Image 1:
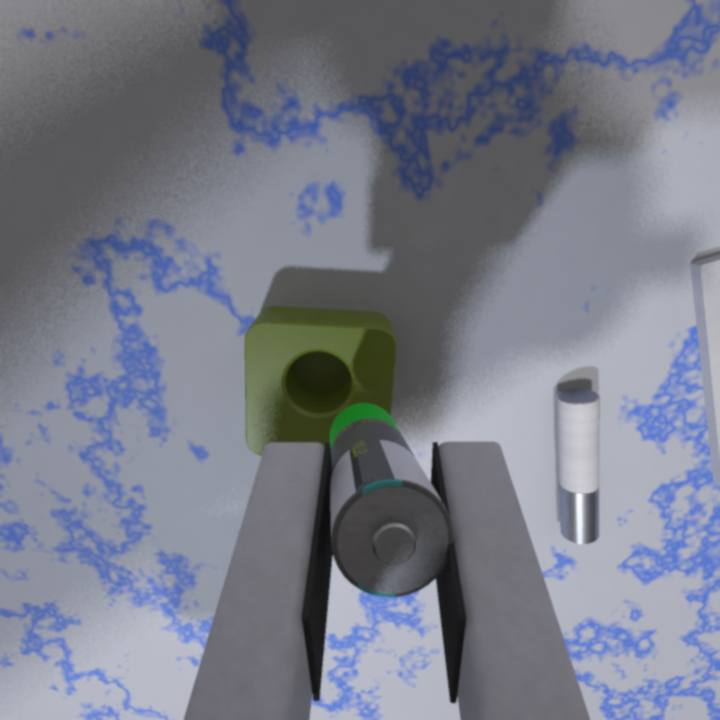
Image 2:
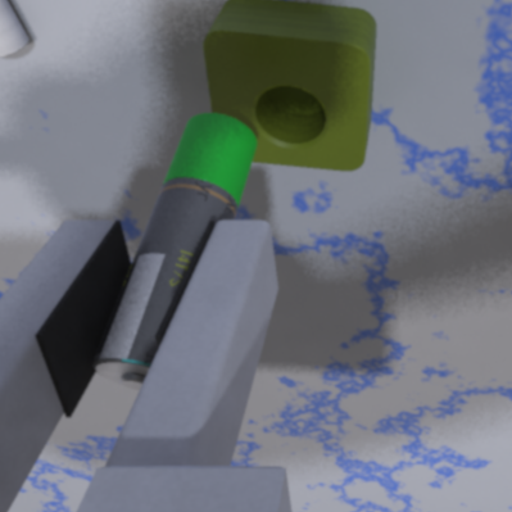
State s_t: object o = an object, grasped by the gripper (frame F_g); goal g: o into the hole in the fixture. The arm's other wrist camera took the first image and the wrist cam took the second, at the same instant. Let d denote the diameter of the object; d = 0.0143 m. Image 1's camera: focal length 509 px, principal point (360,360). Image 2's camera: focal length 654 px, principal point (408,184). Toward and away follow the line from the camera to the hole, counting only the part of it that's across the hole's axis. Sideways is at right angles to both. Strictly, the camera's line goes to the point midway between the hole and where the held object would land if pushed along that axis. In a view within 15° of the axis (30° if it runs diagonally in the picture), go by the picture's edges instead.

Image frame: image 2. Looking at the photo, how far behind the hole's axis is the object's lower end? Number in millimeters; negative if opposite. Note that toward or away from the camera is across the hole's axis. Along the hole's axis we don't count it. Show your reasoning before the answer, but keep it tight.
Image 2: tip at (222,135), hole at (290,118)
Image 1: tip at (363,435), hole at (318,384)
Let g be the gap along the axis, d the offset away from image 2's camera, and s the offset to the right in image 2
s ≈ -11.8 mm
In image 2 it looks 7.5 mm out along the axis: 0.61 g + 0.79 d + 0.05 s = 7.5
In image 1 it looks 9.2 mm out along the axis: 0.37 g - 0.91 d - 0.2 s = 9.2
Solving: g = 15.1 mm, d = -1.4 mm
Answer: -1.4

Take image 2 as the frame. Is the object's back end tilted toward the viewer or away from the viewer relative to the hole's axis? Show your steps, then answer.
If it were straight, the object would be seen about 41° from end-on
It's seen about 54° from end-on
Its back end leans 54 - 41 = 13° away from the viewer, so its tip points toward the viewer
Answer: away

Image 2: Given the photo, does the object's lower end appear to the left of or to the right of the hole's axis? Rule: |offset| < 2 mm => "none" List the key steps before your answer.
Tip at (222,135), hole at (290,118)
Gap along the axis ≈ 15.2 mm
Pushed straight in, it lands at (240,93)
Its miss has a component of 54.8 px to the left
Scale that way ≈ 4.63 px/mm
Offset = 54.8 / 4.63 = 11.8 mm
Answer: left
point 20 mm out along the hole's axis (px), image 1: (312,420)
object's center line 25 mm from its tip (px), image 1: (373,472)
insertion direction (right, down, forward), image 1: [-0.01, -0.32, 0.95]
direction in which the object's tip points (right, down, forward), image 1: [-0.06, -0.09, 0.99]
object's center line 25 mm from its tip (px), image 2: (185,241)
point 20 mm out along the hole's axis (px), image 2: (271,175)
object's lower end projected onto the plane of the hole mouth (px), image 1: (362,406)

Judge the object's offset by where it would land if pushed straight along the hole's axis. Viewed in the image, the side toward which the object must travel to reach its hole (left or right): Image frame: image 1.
Left
